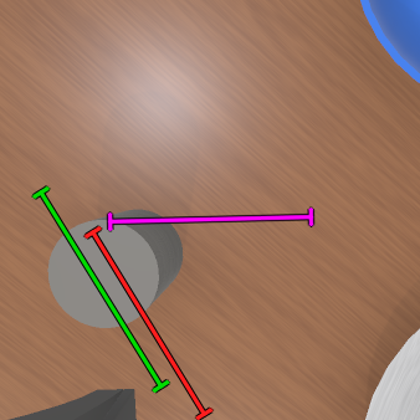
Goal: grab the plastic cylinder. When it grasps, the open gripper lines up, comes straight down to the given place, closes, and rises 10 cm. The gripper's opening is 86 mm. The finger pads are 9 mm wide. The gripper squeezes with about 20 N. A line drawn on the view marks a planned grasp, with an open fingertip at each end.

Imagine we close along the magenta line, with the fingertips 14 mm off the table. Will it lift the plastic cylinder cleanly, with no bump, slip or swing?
No
